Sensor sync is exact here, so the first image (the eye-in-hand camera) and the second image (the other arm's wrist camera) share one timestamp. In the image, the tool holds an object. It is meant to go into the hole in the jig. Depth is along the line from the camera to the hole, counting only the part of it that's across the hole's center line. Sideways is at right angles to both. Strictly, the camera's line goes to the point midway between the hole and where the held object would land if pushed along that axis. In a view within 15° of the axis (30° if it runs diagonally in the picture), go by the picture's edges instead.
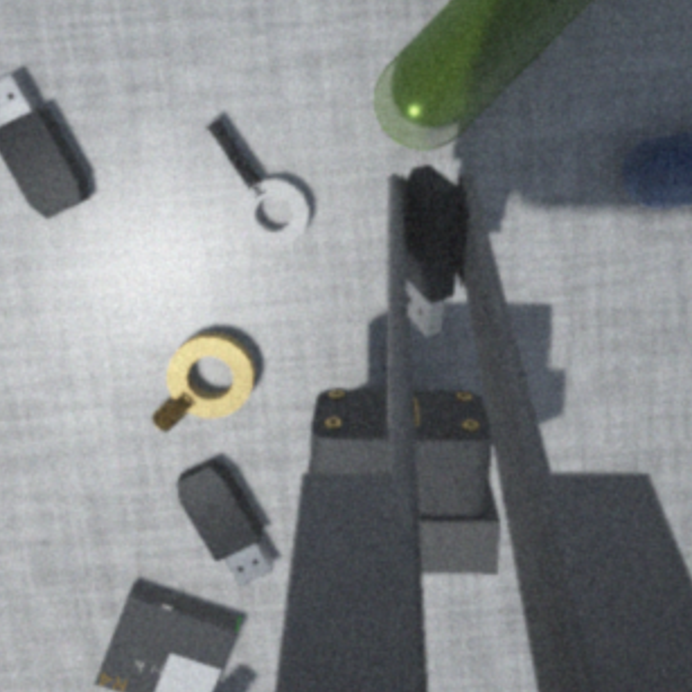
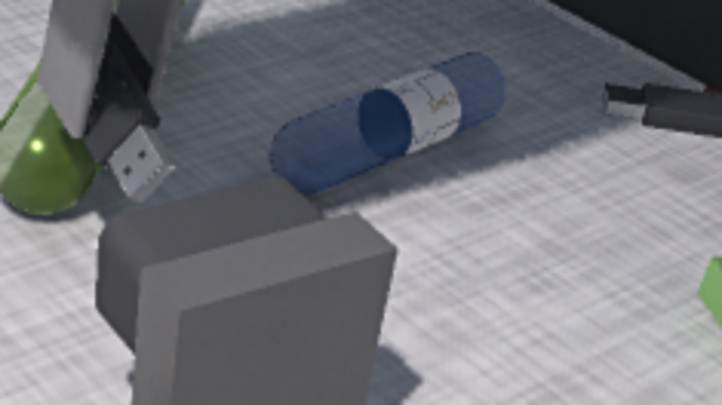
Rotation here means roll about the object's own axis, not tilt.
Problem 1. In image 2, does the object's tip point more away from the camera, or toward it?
toward
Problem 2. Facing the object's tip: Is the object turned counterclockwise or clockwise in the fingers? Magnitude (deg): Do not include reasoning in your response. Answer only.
clockwise, 29.5 deg
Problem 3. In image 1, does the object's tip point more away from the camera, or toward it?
away
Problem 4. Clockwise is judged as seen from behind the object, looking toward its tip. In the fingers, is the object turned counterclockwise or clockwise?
counterclockwise
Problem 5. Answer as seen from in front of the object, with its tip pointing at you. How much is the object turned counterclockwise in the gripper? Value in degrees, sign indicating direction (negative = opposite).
-29.5
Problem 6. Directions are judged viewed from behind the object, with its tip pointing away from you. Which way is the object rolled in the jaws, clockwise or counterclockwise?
counterclockwise
